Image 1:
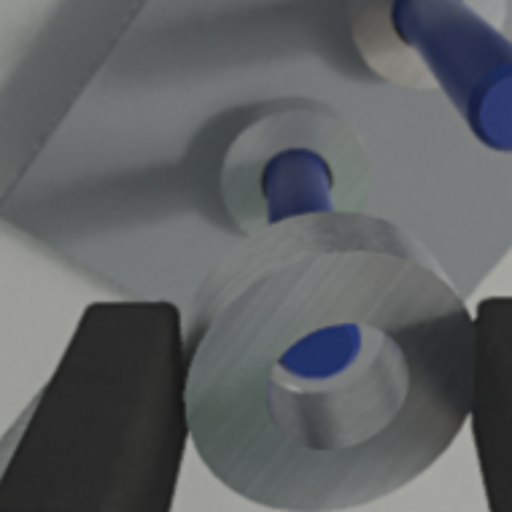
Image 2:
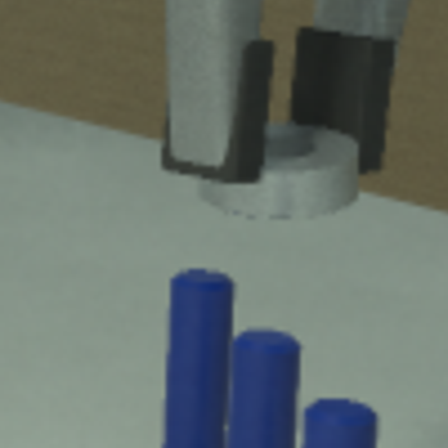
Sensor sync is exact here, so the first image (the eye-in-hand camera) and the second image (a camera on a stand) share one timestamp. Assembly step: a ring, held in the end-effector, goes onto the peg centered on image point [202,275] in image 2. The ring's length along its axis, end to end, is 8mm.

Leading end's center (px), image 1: [320, 335]
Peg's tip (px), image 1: [318, 349]
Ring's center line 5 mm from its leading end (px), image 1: [331, 365]
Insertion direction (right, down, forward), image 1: [-0.10, -0.30, 0.95]
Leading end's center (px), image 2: [277, 193]
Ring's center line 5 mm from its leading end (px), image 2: [277, 165]
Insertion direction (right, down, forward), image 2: [-0.02, 0.99, 0.16]
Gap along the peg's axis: 18 mm
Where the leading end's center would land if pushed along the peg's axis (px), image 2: [272, 291]
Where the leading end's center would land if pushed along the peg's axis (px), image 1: [309, 249]
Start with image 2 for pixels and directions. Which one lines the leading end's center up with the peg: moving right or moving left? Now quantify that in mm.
12 mm left
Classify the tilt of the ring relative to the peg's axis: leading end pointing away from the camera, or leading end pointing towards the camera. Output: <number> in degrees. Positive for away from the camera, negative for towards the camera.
6
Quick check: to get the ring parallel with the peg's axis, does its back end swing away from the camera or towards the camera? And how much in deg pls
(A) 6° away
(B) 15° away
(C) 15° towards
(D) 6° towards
A
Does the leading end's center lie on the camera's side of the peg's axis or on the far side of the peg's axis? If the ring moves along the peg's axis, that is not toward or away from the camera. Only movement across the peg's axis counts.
Camera's side
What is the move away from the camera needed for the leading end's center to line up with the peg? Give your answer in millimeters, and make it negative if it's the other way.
8
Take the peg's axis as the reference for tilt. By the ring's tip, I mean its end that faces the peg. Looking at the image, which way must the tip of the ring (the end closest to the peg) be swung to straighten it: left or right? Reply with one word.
left
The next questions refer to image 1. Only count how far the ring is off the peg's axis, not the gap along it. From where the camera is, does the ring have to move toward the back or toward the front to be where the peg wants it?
back
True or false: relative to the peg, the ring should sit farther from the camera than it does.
True
